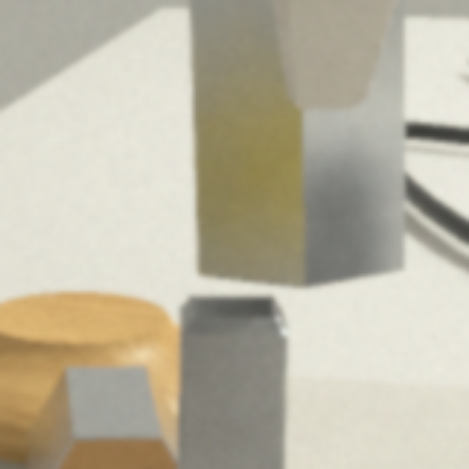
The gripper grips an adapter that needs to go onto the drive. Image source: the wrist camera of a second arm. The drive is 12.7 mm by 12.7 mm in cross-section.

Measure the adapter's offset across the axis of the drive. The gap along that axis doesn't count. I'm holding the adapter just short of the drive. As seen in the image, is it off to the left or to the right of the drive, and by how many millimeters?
To the right, 8 mm
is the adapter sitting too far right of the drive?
yes
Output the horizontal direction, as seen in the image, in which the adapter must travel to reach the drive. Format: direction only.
left
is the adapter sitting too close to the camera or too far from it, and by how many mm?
too far from the camera, 13 mm
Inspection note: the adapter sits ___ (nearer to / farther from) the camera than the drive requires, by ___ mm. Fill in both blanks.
Farther from, 13 mm
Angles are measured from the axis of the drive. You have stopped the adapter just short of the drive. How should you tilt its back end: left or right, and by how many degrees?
Right, 2°
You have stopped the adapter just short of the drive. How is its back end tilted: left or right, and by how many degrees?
Left, 2°
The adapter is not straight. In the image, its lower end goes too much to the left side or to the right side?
right
